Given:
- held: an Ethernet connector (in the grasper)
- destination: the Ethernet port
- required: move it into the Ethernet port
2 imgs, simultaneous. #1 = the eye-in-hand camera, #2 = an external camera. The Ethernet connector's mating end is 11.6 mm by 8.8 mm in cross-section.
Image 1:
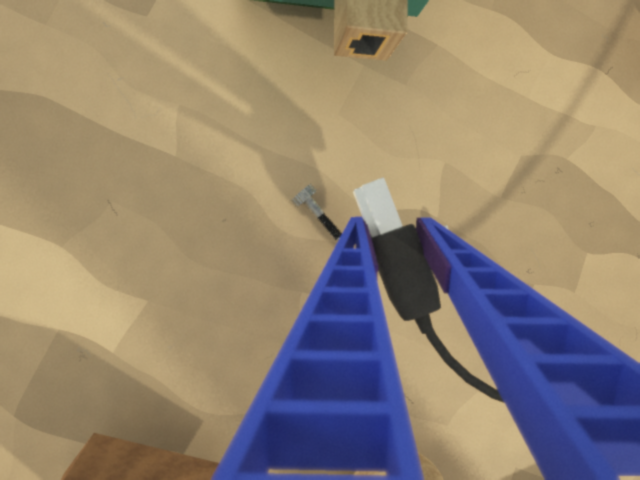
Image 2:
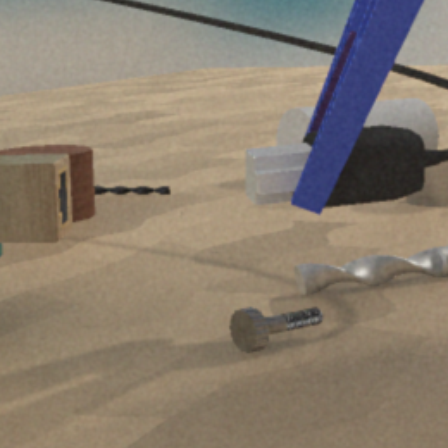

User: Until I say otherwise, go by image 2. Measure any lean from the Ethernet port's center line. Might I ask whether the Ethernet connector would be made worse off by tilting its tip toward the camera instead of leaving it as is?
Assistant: Yes
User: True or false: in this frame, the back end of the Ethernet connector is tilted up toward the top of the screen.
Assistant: True
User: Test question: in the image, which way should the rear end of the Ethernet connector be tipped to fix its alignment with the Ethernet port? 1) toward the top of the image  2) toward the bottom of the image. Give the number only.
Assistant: 2
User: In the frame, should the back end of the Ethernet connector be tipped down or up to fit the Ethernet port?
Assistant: down
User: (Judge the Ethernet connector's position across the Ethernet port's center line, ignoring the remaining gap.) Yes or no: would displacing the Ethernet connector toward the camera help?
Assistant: No
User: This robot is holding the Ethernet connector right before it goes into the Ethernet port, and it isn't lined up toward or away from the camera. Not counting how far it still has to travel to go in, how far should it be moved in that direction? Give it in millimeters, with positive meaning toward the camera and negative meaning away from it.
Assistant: -1 mm
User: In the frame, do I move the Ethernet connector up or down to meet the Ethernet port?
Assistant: down
